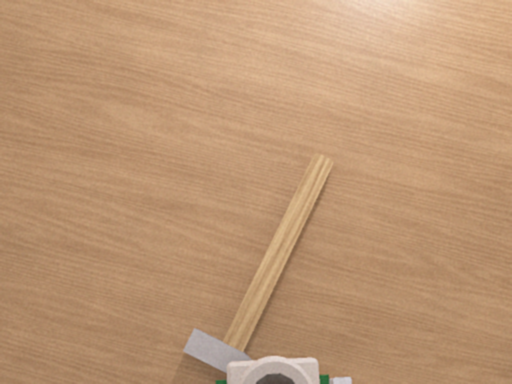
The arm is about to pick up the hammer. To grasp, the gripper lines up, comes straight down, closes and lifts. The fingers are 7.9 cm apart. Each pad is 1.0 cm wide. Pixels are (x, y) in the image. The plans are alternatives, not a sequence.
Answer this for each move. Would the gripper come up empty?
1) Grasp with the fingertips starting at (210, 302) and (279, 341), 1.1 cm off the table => No
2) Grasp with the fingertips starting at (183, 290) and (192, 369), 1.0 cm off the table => Yes
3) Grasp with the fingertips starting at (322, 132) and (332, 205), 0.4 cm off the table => Yes
